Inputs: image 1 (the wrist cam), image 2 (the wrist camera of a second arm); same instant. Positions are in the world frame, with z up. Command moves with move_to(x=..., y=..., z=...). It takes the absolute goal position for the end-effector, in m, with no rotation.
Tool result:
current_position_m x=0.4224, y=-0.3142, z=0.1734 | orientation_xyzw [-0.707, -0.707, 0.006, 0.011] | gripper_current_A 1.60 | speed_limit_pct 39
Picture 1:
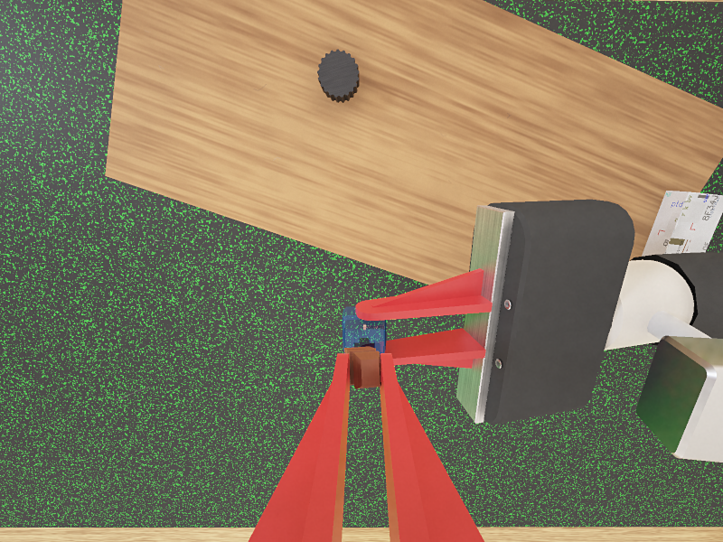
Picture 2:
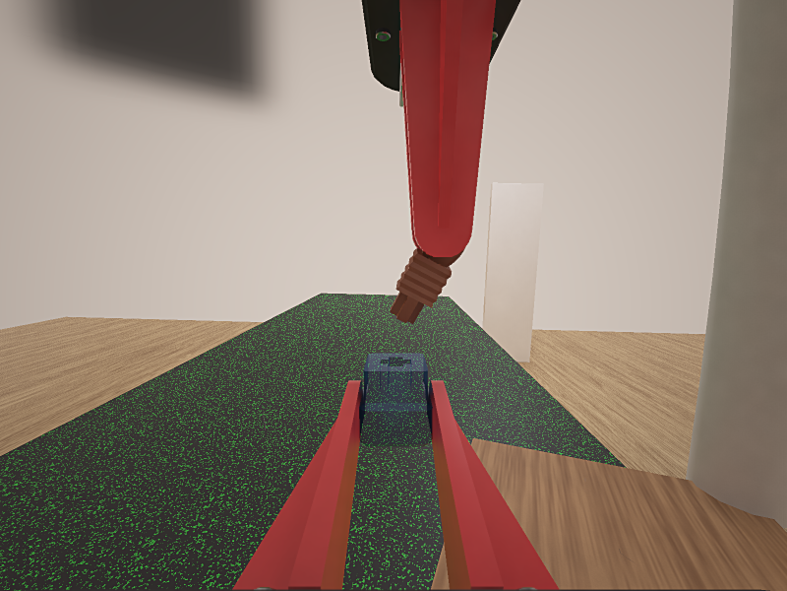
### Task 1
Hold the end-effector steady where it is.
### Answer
move_to(x=0.4224, y=-0.3142, z=0.1734)
